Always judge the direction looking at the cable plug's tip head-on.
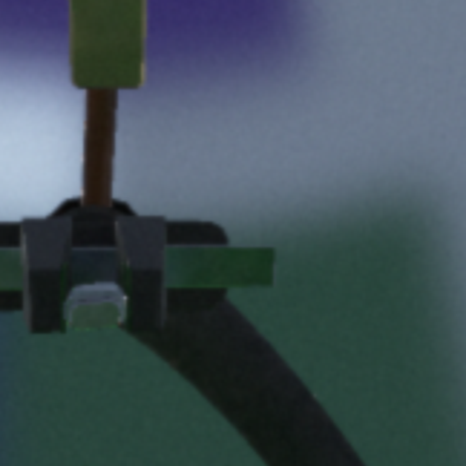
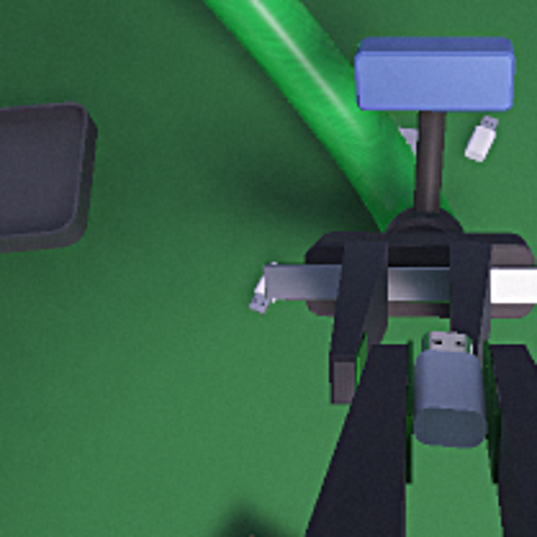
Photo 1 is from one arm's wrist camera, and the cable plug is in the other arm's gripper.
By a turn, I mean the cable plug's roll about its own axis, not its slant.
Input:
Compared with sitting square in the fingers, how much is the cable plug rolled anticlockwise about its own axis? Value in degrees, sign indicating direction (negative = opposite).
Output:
+6
